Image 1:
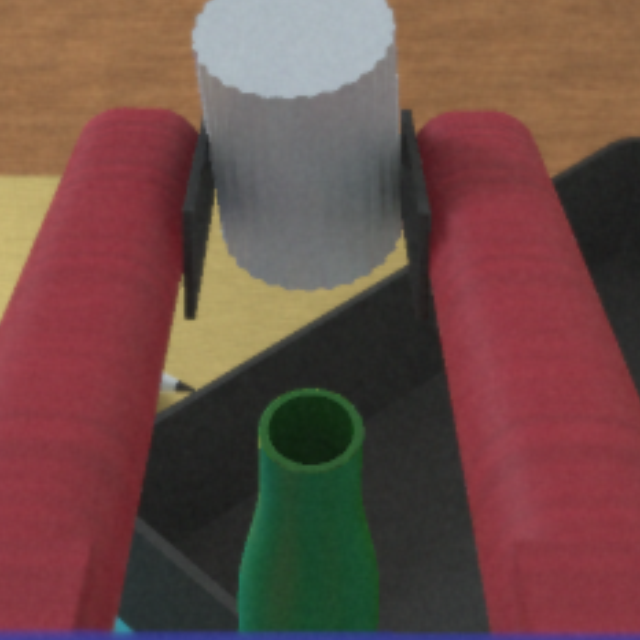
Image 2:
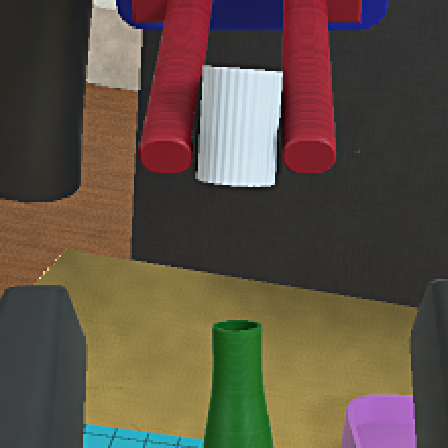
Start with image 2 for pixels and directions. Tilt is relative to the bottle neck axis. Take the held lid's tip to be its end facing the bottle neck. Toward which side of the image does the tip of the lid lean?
Left
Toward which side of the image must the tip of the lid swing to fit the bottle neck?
Right
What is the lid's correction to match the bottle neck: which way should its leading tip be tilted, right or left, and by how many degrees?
Right, 4 degrees
